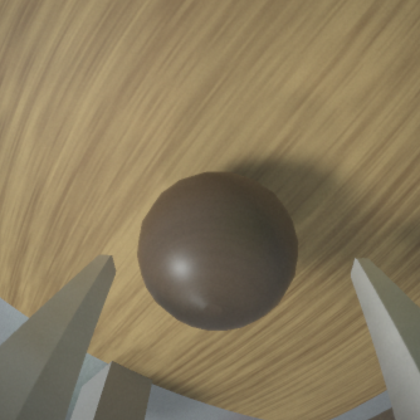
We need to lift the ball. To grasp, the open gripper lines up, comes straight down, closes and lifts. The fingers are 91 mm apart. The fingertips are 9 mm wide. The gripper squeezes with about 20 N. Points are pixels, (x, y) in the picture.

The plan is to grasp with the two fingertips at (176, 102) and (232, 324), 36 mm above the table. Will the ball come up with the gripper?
Yes.
